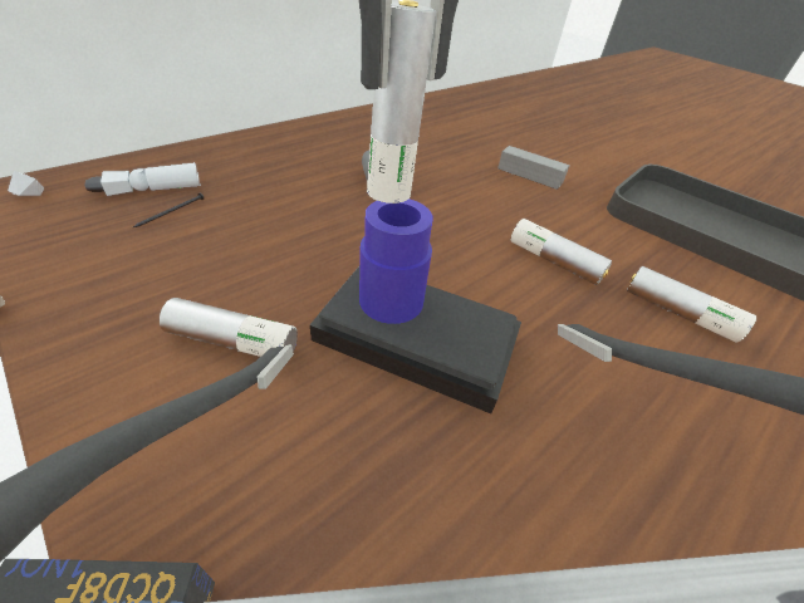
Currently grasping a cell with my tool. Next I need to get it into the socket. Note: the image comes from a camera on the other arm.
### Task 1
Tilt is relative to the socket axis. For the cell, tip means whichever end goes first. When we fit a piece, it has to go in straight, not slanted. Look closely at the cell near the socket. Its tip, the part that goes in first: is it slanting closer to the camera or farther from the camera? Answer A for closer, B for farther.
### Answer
A
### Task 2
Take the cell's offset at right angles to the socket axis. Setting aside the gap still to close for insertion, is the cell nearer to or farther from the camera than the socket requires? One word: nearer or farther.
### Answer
nearer
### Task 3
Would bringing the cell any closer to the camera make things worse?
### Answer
Yes
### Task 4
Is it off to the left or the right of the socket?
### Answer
left
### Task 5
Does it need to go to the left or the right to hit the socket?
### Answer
right
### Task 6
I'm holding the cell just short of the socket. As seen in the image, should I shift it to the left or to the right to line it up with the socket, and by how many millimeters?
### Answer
To the right, 5.3 mm
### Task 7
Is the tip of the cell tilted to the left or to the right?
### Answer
The tip is tilted to the left.
